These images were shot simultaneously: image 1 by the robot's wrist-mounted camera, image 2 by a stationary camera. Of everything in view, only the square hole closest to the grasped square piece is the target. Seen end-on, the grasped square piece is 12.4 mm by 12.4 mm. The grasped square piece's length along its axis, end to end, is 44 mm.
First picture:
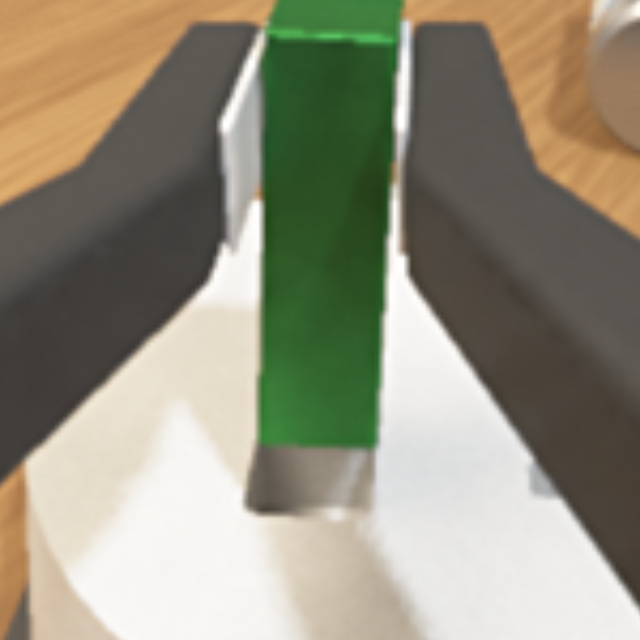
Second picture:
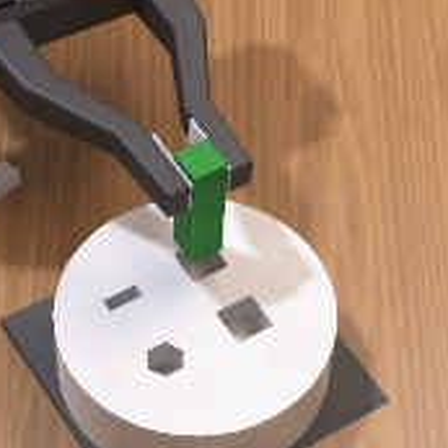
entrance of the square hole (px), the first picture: [312, 467]
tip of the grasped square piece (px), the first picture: [322, 404]
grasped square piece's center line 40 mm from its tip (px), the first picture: [336, 48]
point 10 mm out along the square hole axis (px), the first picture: [316, 387]
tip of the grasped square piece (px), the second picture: [197, 243]
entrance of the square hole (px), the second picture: [201, 259]
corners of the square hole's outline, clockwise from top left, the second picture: [172, 253], [207, 237], [229, 265], [194, 283]
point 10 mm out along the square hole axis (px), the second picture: [201, 242]
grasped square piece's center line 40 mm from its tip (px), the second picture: [200, 166]
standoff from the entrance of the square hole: 8.8 mm
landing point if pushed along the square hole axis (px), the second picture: [197, 258]
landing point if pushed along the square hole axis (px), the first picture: [319, 474]

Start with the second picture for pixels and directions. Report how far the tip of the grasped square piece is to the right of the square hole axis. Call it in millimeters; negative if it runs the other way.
-1.2

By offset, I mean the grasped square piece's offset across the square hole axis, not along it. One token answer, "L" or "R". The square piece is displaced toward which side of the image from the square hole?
L

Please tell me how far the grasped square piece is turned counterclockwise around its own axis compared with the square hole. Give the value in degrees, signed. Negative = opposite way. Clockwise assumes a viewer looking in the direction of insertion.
0

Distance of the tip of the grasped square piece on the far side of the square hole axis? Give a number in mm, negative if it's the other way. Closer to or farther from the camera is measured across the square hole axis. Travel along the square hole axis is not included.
0.4
